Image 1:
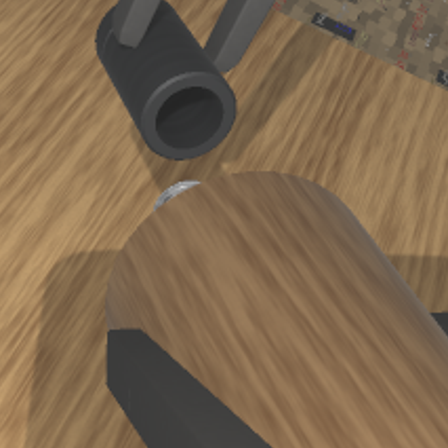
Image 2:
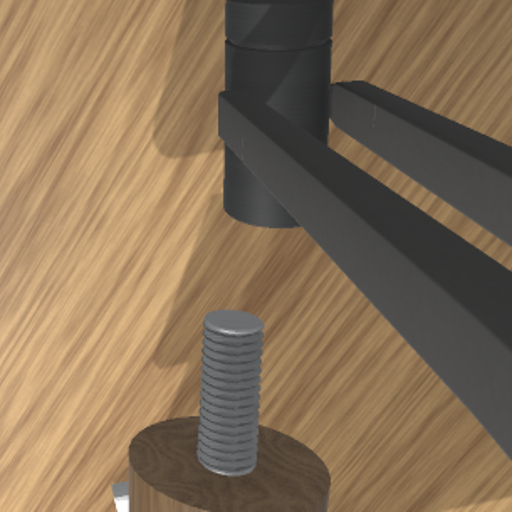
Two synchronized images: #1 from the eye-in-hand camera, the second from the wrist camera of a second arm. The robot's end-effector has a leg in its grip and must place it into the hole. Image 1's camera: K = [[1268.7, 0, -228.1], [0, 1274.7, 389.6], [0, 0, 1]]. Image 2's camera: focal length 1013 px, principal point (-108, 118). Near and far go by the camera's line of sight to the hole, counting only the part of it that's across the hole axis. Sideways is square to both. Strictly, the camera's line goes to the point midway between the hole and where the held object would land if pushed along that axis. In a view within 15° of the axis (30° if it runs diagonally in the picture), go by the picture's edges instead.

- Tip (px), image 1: (185, 210)
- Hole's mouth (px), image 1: (189, 118)
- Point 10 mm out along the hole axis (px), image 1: (212, 154)
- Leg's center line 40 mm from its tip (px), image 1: (294, 389)
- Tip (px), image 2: (233, 319)
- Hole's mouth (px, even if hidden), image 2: (273, 211)
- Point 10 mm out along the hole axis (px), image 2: (271, 284)
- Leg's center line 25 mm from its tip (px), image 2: (225, 488)
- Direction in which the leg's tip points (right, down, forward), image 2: [-0.02, -0.98, -0.19]
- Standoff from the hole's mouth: 17 mm
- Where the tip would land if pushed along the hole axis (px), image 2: (235, 200)
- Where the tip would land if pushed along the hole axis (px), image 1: (149, 145)

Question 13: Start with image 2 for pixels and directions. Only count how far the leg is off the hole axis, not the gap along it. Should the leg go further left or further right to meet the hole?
right

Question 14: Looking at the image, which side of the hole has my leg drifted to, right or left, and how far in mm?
Left, 5 mm

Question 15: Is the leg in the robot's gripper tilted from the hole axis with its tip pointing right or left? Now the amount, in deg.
Right, 2°

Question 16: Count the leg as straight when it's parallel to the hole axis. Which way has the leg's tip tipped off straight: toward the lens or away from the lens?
Away from the lens, by 5°.

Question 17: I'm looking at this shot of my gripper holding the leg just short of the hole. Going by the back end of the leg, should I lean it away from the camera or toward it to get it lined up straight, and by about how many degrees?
Away from the camera, 5°

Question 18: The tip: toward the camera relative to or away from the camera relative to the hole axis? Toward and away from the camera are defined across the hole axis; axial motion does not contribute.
Away

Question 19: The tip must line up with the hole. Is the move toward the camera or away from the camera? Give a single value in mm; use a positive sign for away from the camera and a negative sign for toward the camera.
-3
